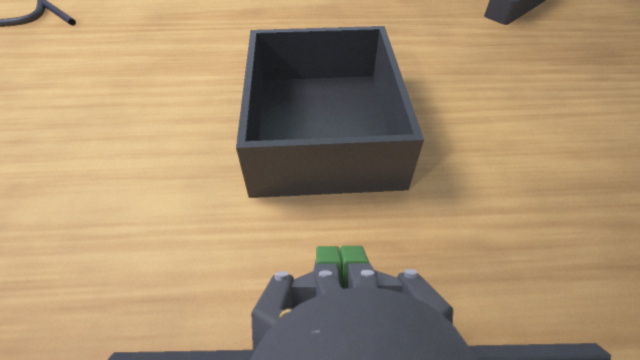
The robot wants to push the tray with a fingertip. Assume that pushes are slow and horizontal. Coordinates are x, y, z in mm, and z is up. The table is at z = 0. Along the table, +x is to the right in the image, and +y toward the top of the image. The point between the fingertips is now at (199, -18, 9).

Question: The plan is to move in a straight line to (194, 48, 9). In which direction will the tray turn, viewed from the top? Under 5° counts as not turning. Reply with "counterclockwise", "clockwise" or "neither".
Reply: neither

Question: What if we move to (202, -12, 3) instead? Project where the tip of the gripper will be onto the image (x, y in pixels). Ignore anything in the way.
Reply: (346, 266)

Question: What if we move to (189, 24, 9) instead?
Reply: (318, 196)
